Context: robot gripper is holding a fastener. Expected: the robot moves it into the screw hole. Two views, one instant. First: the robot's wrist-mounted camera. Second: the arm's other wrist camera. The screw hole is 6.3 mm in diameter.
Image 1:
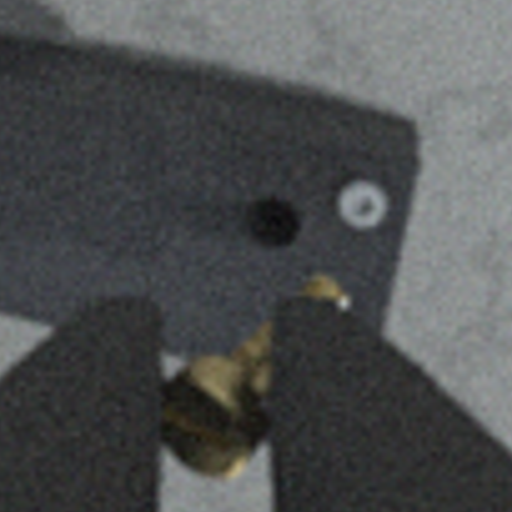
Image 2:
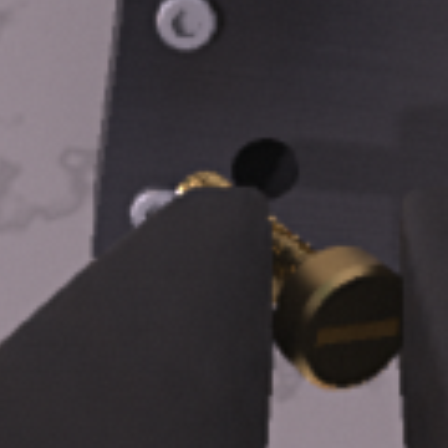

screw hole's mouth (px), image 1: [273, 223]
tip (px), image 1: [325, 300]
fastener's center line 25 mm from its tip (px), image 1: [199, 428]
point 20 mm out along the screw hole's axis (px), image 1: [253, 307]
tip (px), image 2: [200, 198]
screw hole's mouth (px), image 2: [265, 169]
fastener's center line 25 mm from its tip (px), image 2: [356, 329]
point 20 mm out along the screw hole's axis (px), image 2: [290, 275]
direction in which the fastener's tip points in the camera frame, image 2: [-0.50, -0.31, 0.81]
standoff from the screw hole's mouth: 1.15 cm
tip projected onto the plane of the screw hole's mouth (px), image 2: [193, 143]
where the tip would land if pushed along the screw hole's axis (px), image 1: [330, 252]

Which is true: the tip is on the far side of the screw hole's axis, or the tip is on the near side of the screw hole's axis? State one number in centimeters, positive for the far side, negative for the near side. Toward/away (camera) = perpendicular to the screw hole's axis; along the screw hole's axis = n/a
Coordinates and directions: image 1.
+0.21

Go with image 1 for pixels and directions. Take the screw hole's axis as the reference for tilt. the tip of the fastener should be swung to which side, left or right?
left

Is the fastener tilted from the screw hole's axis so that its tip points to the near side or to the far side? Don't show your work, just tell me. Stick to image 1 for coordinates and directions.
near side

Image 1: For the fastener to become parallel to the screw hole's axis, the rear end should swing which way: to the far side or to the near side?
near side

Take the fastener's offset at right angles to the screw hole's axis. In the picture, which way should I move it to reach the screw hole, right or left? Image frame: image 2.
right
